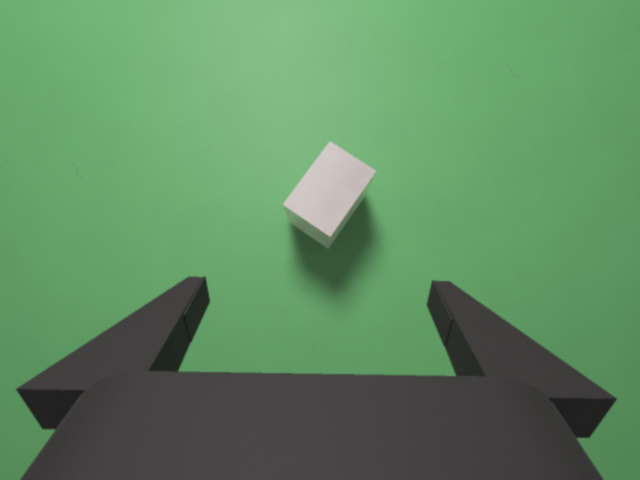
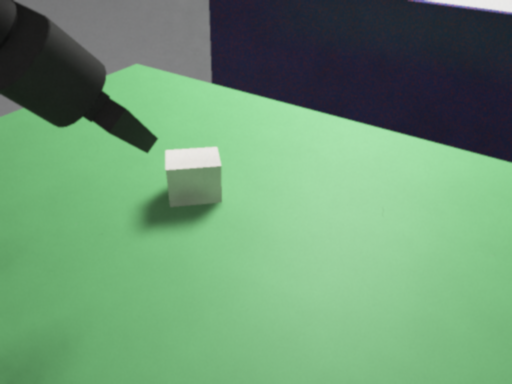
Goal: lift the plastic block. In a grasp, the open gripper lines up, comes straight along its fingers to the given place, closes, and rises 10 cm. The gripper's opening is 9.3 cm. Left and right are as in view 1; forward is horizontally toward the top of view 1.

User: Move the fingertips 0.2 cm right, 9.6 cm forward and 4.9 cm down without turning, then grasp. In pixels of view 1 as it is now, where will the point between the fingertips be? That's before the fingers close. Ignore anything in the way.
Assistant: (322, 137)

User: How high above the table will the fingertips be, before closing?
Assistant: 5.5 cm

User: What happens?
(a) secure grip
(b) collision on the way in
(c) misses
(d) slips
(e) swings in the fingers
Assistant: c

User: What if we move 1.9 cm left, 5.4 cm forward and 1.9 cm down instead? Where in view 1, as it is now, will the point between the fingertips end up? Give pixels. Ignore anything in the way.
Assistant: (281, 185)

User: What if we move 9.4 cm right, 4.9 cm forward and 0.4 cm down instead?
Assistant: (522, 183)

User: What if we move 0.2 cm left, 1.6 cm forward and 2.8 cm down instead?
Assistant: (315, 260)

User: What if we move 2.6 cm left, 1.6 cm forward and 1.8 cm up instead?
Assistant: (250, 246)
